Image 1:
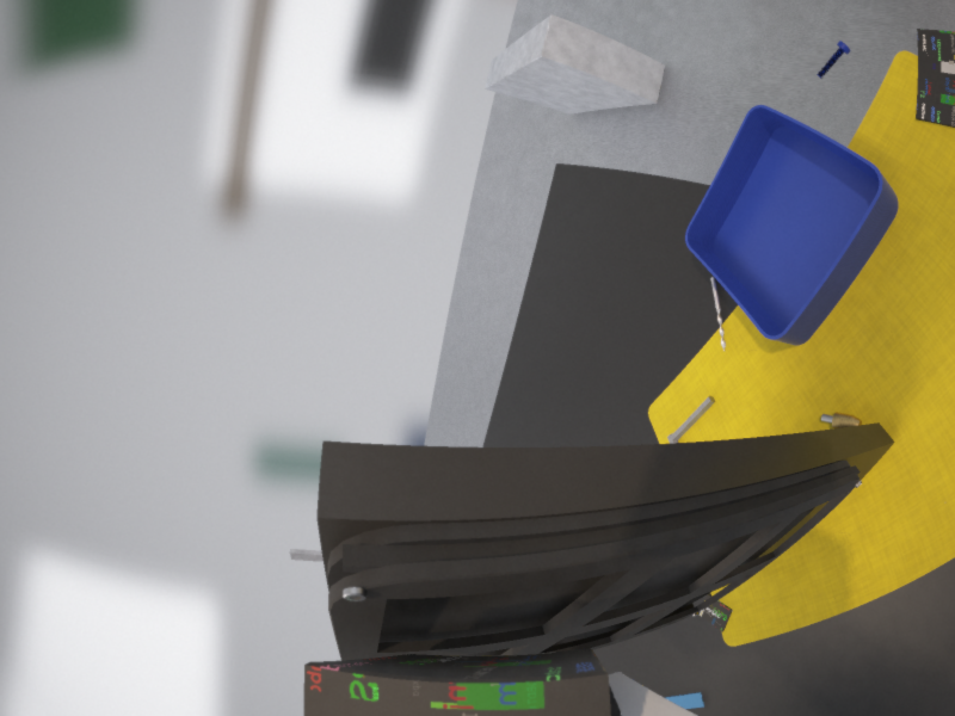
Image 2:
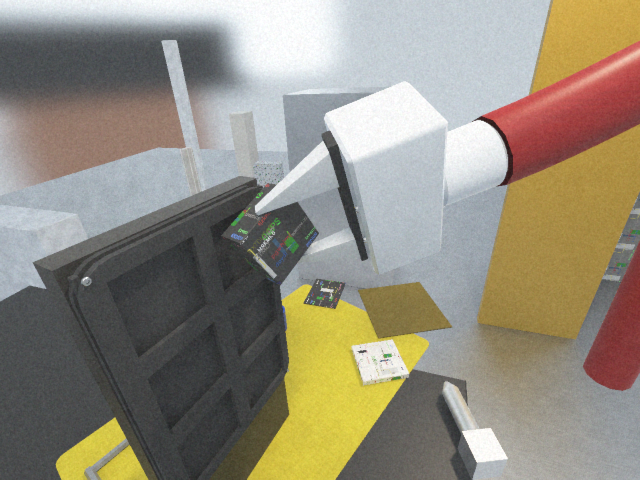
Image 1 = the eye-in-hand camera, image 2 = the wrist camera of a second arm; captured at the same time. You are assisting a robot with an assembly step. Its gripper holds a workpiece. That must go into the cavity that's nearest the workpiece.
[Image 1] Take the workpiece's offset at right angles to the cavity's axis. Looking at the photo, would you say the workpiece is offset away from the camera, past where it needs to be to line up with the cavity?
No
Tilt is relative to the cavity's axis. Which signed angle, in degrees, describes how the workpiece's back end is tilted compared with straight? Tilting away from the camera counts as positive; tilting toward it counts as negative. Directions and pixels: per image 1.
+13.4°
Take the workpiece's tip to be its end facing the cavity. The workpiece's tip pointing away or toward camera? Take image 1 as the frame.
toward
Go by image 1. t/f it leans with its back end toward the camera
false
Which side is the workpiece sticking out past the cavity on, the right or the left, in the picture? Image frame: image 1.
left
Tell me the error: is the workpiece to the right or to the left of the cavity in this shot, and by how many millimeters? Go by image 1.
To the left, 4.6 millimeters
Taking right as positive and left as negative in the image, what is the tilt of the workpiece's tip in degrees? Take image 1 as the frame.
9.5°
